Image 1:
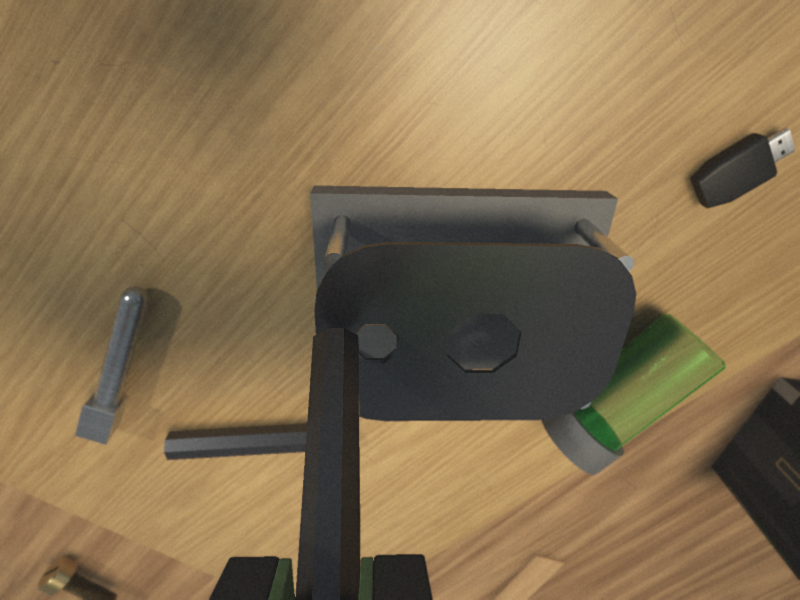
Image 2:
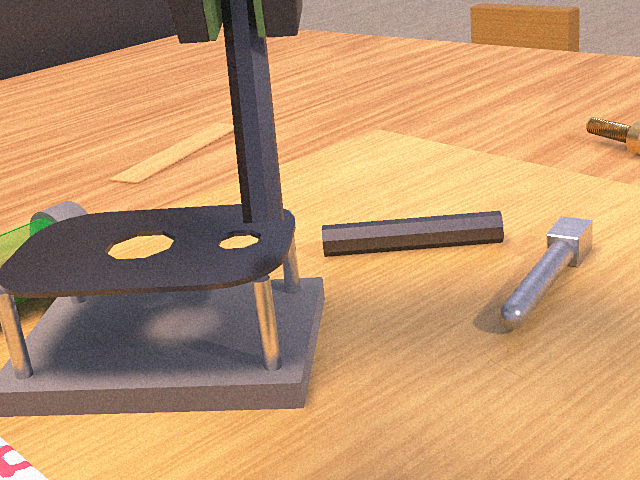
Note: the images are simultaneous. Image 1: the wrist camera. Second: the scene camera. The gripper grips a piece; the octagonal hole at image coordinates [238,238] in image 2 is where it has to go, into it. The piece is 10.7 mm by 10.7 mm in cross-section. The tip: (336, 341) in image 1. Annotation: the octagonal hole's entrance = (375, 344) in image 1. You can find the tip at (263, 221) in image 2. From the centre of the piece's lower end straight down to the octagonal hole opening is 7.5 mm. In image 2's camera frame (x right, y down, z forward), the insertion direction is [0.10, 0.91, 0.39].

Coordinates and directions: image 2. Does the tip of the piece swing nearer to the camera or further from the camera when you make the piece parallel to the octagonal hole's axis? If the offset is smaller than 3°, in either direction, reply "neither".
further

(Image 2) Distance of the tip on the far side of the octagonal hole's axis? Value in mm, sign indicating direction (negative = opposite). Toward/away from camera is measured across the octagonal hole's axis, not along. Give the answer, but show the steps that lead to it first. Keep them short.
Image 2: tip at (263, 221), octagonal hole at (238, 238)
Image 1: tip at (336, 341), octagonal hole at (375, 344)
Let g be the gap along the axis, d the offset away from image 2's camera, and s the offset to the right in image 2
s ≈ 7.8 mm
In image 2 it looks 3.7 mm out along the axis: 0.92 g + 0.39 d - 0.01 s = 3.7
In image 1 it looks -0.7 mm out along the axis: 0.58 g + 0.8 d + 0.18 s = -0.7
Solving: g = 7.5 mm, d = -8.1 mm
Final answer: -8.1
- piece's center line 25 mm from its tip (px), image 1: (333, 439)
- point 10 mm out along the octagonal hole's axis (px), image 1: (374, 367)
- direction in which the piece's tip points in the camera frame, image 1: [-0.06, -0.77, 0.64]
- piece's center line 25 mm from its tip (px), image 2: (254, 130)
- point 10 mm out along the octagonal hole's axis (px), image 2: (233, 206)
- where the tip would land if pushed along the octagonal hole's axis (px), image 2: (267, 246)
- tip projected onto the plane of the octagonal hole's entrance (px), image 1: (338, 324)
